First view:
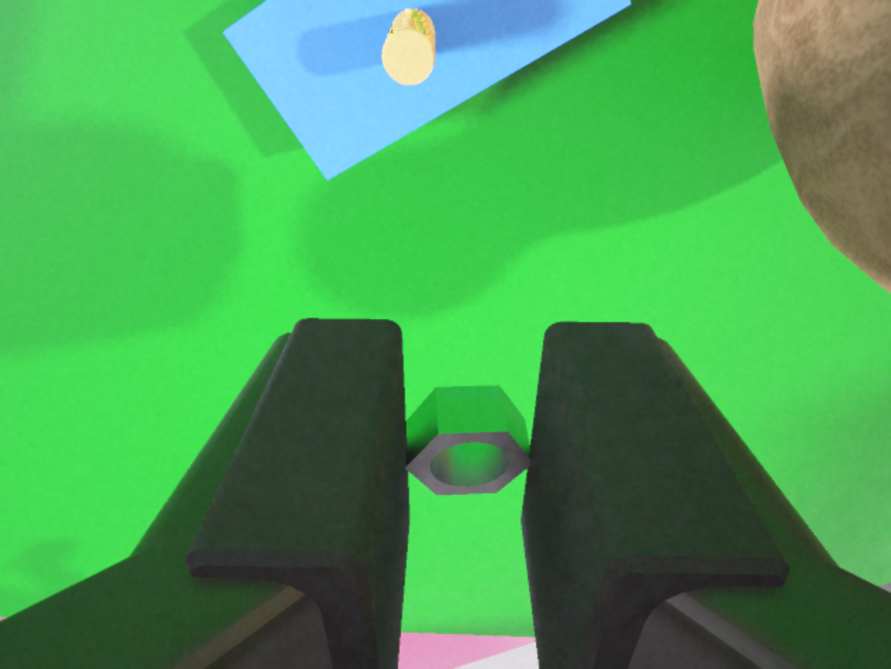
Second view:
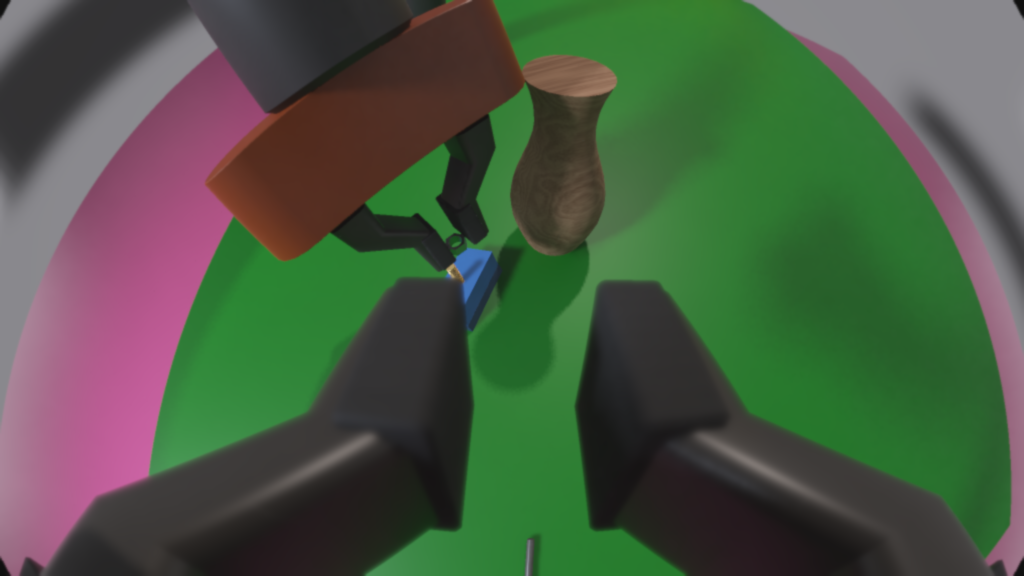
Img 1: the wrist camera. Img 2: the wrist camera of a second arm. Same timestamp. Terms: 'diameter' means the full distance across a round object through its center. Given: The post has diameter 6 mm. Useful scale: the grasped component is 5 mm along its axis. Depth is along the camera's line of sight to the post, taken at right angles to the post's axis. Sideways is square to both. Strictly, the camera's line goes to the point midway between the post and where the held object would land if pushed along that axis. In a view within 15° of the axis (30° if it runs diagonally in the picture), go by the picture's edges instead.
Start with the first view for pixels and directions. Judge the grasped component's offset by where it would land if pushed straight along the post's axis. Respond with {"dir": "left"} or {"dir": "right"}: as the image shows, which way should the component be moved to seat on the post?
{"dir": "left"}

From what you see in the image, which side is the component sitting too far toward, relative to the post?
The right

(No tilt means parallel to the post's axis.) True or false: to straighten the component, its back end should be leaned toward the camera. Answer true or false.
true

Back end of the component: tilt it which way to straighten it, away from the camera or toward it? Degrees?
Toward the camera, 7°

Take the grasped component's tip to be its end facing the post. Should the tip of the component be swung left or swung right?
It should be swung right.

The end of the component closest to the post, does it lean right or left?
It leans left.

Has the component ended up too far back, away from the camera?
Yes

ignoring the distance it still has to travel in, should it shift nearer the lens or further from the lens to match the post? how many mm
nearer the lens, 24.4 mm

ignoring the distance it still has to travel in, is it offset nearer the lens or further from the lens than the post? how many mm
further from the lens, 24.4 mm
